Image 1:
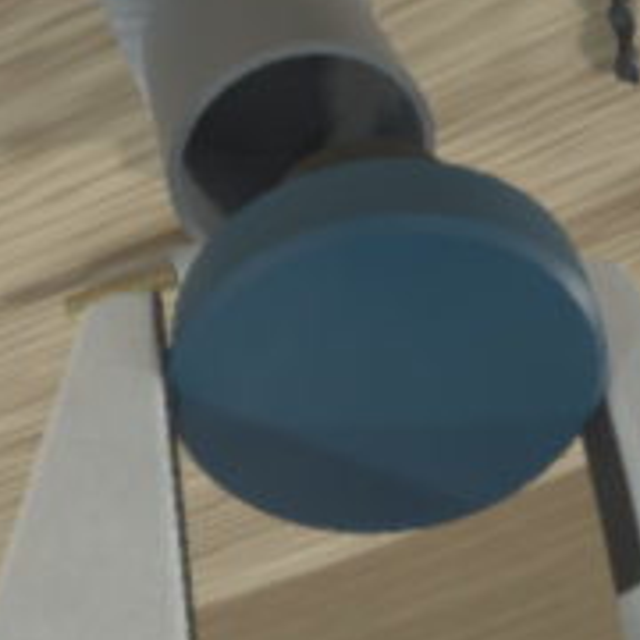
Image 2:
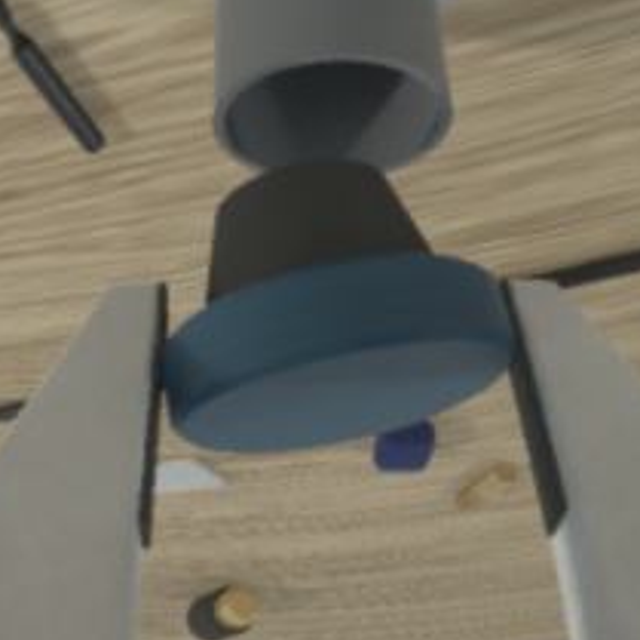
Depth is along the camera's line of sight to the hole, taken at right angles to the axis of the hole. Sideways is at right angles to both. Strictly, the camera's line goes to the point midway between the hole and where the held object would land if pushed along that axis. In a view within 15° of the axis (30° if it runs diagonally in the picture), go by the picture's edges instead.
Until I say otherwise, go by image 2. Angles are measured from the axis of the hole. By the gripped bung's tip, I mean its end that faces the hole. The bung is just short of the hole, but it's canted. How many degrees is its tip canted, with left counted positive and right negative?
+10°
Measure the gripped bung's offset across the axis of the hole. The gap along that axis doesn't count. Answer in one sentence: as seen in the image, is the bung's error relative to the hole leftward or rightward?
Its error is leftward.
